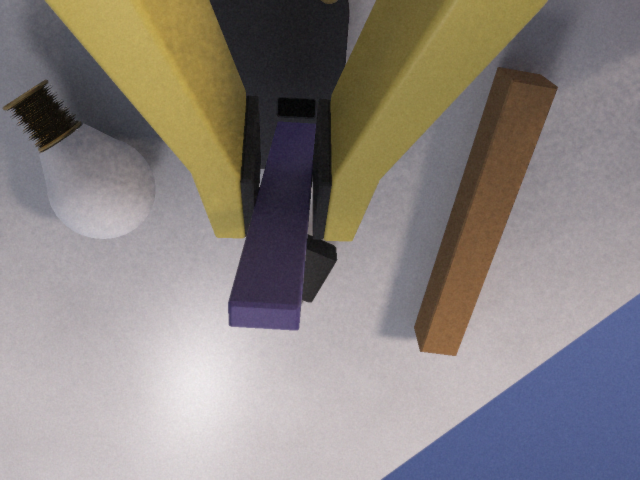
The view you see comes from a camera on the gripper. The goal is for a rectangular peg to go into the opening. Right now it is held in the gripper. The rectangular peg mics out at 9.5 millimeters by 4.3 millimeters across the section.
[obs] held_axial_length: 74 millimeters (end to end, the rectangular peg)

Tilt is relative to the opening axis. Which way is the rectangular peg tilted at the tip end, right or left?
Right

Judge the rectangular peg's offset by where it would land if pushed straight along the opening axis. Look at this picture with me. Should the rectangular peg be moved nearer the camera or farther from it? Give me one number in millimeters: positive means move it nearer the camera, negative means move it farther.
-1 mm

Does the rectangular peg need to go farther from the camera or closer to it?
Farther from the camera, by 1 mm.

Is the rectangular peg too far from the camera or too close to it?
Too close to the camera, by 1 mm.
